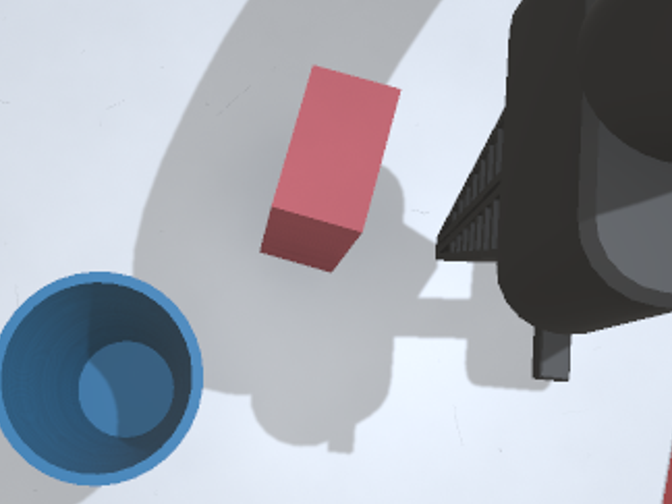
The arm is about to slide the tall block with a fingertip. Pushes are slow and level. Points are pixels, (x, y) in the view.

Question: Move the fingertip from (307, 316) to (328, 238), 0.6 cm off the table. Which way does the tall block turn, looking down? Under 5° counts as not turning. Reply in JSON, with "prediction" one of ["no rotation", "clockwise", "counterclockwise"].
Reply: {"prediction": "counterclockwise"}
